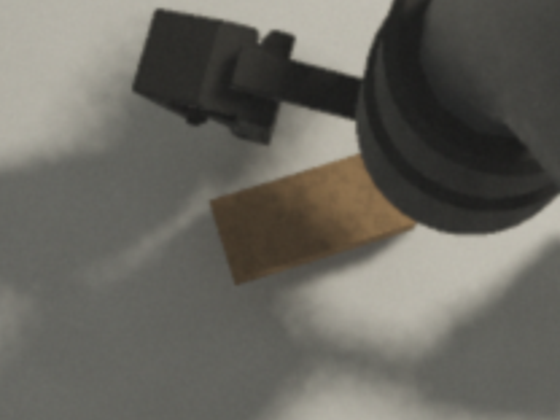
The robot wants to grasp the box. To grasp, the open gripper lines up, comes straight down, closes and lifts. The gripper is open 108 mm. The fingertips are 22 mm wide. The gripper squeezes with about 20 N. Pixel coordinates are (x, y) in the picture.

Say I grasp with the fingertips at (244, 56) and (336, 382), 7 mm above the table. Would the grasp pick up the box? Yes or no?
Yes
